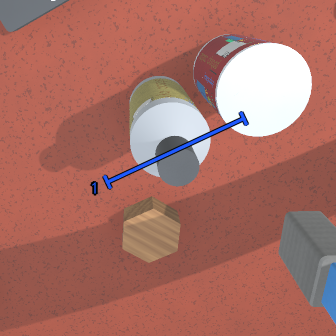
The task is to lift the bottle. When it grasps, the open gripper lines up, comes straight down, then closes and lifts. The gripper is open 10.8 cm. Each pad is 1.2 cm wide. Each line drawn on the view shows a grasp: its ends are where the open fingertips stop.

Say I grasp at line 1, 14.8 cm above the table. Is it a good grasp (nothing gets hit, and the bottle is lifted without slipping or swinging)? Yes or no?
Yes
